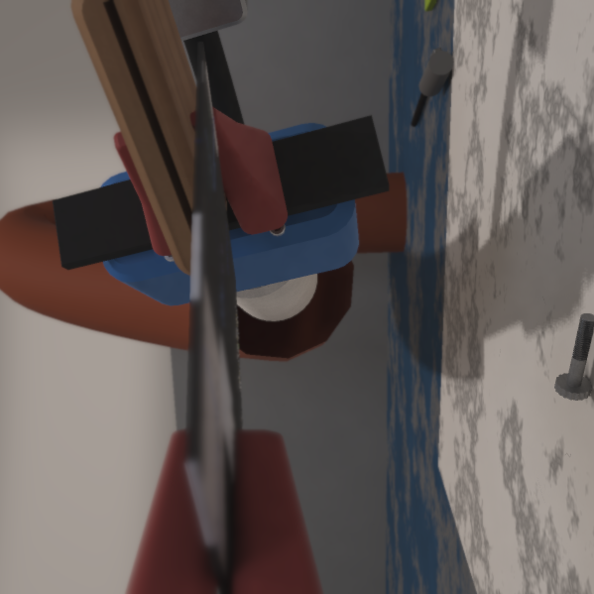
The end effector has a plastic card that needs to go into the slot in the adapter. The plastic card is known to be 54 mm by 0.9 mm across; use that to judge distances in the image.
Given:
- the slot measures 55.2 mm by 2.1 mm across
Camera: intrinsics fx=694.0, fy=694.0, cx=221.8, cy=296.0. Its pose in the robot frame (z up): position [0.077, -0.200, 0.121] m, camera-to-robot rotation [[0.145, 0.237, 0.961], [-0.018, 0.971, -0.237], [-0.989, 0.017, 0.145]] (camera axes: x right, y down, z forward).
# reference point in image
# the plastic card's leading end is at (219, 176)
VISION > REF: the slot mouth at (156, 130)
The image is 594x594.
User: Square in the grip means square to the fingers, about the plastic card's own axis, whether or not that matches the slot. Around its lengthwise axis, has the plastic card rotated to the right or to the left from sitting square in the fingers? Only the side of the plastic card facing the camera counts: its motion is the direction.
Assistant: left
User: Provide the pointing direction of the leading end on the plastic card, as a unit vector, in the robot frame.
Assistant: [0.56, -0.82, 0.11]
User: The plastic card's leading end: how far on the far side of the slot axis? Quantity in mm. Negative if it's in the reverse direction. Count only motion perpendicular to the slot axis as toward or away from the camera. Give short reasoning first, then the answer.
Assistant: Leading end at (219, 176), slot at (156, 130)
Gap along the axis ≈ 16.8 mm
Pushed straight in, it lands at (219, 138)
Its miss has a component of 1.8 px further from the camera
Scale that way ≈ 4.3 px/mm
Offset = 1.8 / 4.3 = 0.4 mm
So: 0.4
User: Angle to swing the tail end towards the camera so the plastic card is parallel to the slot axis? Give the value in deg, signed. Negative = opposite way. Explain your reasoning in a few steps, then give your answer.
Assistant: If it were straight, the plastic card would be seen about 29° from end-on
It's seen about 32° from end-on
Its tail end leans 32 - 29 = 3° further from the camera, so its leading end points nearer to the camera
So: 3
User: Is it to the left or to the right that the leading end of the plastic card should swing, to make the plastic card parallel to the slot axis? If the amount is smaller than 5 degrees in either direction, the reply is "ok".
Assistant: ok
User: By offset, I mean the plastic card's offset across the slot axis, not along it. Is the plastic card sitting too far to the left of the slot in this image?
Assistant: No
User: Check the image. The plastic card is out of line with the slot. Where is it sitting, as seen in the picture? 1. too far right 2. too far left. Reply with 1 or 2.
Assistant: 1
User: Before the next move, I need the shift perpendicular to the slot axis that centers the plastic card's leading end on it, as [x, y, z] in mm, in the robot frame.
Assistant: [-3.4, -0.9, 13.1]
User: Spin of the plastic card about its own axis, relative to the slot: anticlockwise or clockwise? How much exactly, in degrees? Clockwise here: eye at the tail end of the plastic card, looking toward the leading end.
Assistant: 10 degrees clockwise
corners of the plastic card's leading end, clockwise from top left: (199, 49), (204, 48), (235, 275), (231, 275)
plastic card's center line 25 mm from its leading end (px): (221, 254)
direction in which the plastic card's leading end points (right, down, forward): [-0.01, -0.66, 0.75]
